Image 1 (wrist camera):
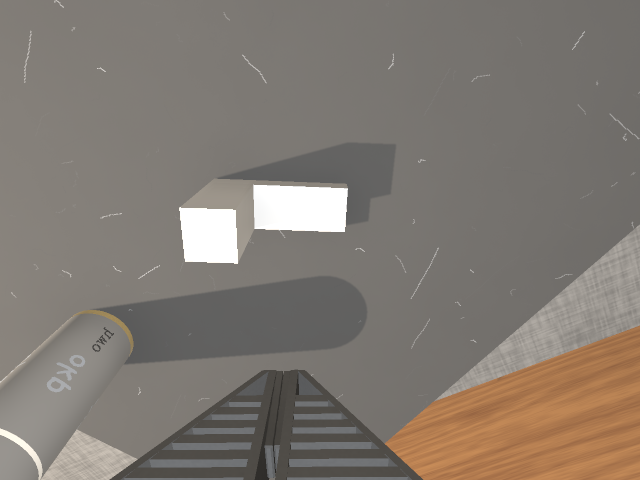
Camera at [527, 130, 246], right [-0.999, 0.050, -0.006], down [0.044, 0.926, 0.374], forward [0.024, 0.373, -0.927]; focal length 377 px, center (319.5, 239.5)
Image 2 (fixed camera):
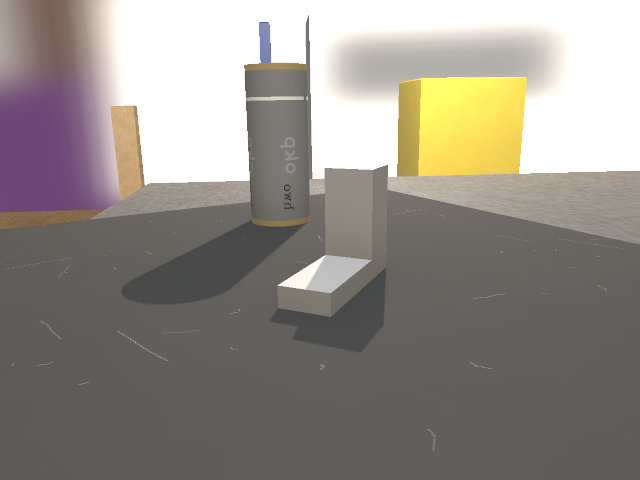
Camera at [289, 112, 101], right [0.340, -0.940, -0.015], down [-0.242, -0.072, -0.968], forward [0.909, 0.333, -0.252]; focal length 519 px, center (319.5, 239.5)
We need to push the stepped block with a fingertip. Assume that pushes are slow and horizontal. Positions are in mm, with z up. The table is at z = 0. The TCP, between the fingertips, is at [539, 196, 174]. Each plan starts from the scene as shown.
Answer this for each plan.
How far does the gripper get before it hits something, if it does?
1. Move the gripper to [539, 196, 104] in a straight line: All the way
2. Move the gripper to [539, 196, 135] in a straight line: All the way
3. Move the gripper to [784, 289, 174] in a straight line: All the way
